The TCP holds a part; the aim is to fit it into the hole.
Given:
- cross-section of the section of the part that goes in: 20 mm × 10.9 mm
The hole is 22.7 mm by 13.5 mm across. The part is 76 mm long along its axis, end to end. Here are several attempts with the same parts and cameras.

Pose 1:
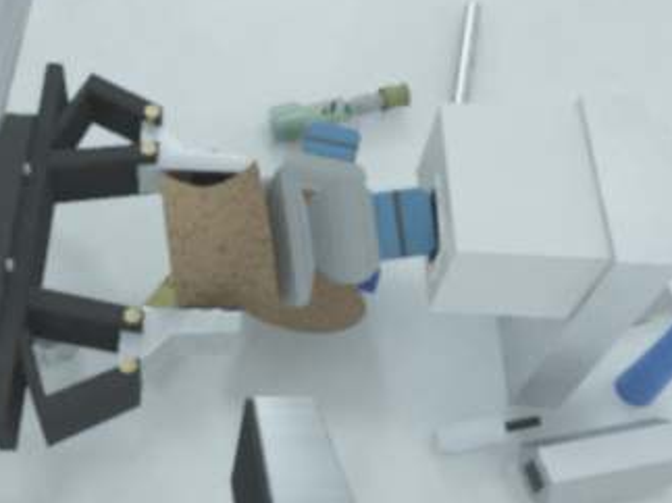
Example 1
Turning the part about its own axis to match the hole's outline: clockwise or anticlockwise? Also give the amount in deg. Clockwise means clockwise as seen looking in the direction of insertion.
30 deg anticlockwise

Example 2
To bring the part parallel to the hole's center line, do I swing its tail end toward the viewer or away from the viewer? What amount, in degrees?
1 deg away

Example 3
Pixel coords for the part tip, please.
(429, 220)

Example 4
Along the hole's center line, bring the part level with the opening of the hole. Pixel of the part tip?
(434, 221)

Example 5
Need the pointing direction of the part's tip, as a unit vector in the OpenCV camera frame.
[0.99, -0.13, -0.09]

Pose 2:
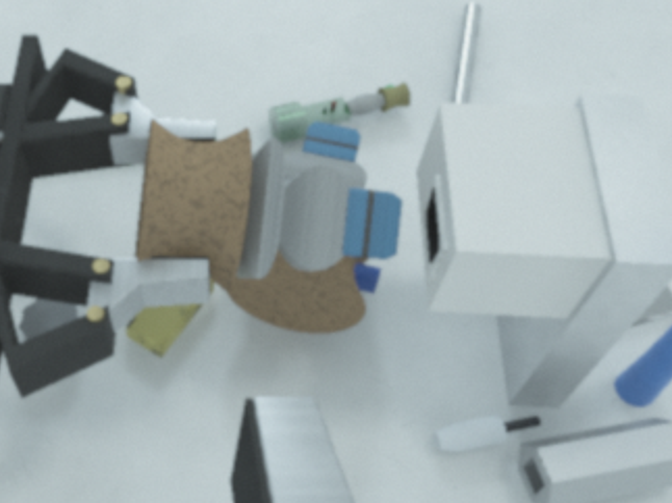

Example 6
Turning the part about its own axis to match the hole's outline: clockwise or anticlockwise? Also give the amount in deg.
30 deg anticlockwise

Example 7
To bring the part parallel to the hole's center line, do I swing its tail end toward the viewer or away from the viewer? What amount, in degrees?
6 deg away

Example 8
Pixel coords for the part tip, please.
(395, 228)

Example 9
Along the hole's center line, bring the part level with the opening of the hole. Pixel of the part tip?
(430, 229)

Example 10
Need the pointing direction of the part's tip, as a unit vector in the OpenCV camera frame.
[0.99, 0.11, 0.00]

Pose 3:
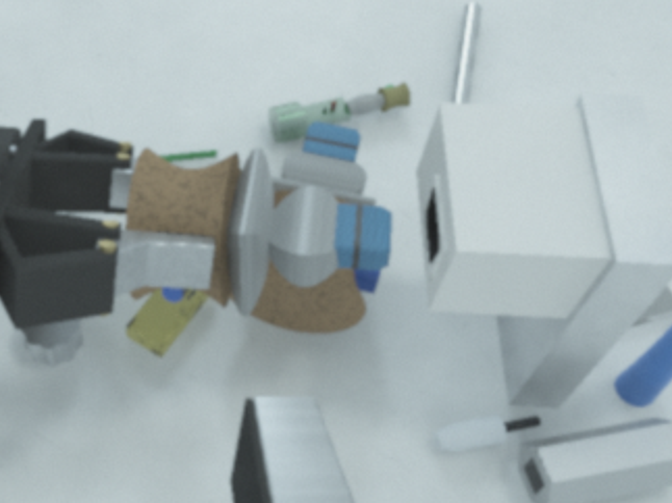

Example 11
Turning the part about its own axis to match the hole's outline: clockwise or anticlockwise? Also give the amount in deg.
12 deg clockwise

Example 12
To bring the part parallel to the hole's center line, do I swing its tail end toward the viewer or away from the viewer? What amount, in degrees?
8 deg toward

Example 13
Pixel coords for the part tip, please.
(390, 240)

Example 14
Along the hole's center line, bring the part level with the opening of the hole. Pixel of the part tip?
(429, 242)

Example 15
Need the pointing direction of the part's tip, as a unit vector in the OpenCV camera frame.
[0.97, 0.08, -0.24]
